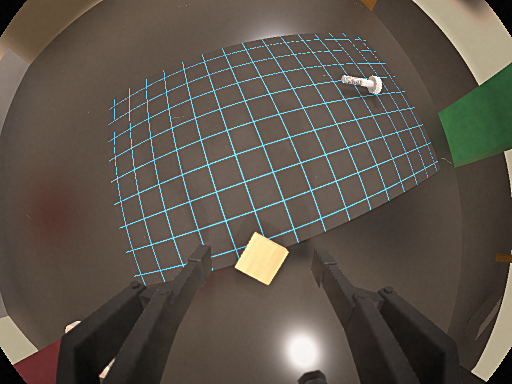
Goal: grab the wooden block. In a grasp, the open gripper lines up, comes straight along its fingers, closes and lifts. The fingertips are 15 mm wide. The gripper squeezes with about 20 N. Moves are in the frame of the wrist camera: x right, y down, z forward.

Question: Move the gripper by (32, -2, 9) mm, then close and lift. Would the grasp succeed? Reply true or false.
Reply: false

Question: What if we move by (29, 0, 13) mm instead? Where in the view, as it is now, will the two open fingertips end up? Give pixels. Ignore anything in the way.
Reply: (254, 252) and (341, 251)

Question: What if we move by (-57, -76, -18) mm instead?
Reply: (125, 143) and (221, 137)

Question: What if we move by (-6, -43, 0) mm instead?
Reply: (200, 194) and (305, 197)

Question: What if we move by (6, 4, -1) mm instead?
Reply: (220, 263) and (320, 264)

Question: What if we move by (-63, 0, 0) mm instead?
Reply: (135, 249) and (218, 261)

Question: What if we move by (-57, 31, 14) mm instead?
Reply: (155, 279) and (232, 291)
